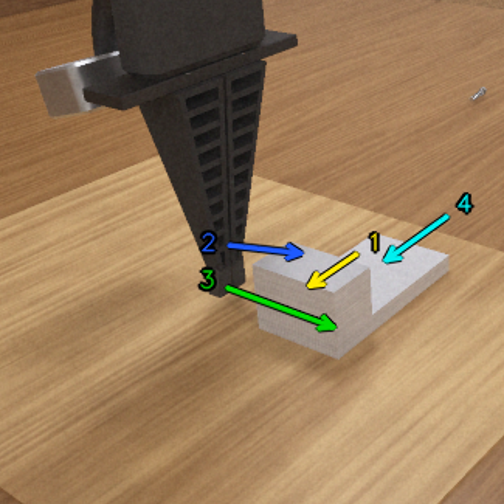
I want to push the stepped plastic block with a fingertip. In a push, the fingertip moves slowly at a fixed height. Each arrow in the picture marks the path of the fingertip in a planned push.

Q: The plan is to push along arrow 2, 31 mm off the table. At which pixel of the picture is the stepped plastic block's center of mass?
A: (339, 290)

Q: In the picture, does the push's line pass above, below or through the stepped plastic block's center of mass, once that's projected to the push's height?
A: Through it

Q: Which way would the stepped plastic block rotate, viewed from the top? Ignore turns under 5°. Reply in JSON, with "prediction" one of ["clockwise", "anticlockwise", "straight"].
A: {"prediction": "straight"}
